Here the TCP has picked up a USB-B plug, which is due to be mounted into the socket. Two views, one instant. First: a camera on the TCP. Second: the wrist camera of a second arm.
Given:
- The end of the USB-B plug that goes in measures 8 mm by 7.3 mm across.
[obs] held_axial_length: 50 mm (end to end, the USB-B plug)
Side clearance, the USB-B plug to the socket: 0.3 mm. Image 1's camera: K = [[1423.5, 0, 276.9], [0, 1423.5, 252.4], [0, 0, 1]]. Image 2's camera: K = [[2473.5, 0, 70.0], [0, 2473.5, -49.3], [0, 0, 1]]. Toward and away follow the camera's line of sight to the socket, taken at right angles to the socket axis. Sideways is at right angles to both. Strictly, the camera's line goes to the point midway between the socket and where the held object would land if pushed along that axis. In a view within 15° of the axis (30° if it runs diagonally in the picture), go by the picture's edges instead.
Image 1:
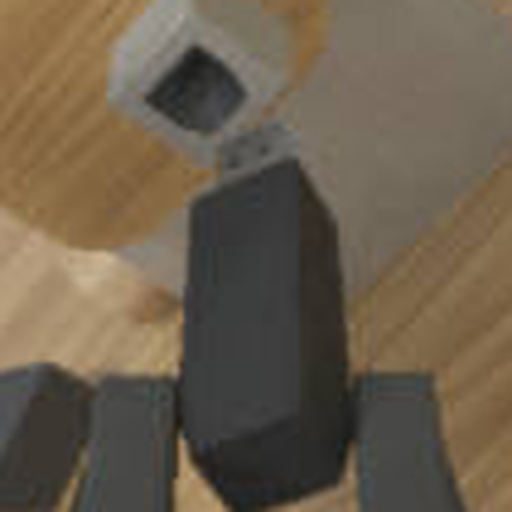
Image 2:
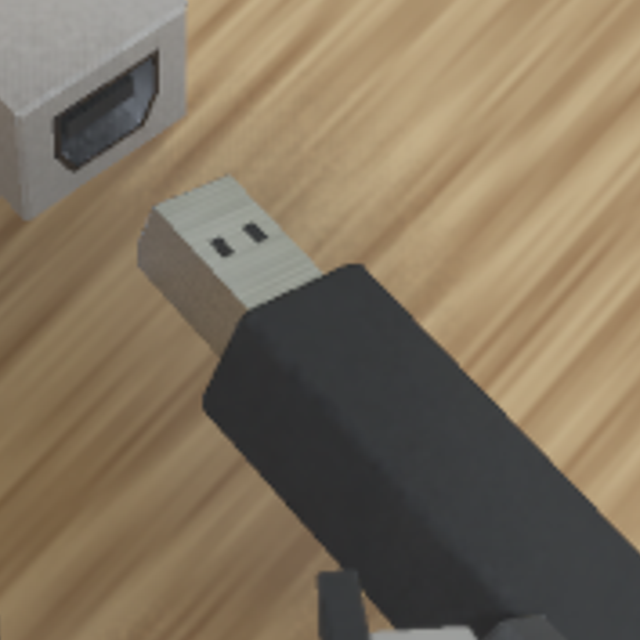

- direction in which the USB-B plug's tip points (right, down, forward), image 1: [-0.01, -0.58, 0.81]
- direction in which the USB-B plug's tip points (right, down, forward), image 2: [-0.61, -0.63, 0.49]
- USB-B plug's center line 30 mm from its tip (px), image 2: (442, 510)
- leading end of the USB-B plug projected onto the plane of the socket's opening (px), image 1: (263, 126)
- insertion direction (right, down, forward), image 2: [-0.61, -0.63, 0.49]
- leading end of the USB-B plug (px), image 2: (175, 220)
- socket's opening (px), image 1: (198, 93)
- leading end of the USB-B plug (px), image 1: (264, 154)
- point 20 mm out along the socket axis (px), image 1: (192, 189)
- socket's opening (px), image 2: (107, 116)
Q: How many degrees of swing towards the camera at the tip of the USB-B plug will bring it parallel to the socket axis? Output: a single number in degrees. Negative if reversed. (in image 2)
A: 0
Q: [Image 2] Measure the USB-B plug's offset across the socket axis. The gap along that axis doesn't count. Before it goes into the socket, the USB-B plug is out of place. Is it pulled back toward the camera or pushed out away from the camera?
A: Pushed out
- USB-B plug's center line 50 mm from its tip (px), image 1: (266, 467)
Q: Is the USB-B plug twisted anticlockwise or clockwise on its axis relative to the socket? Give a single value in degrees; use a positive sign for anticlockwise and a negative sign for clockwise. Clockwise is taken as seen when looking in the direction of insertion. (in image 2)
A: -22
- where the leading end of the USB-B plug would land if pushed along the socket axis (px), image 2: (125, 165)
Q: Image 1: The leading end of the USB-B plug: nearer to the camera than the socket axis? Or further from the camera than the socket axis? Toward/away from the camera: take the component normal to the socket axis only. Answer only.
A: further
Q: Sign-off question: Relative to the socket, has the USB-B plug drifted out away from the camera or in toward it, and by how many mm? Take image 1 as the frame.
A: Out away from the camera, 4.0 mm
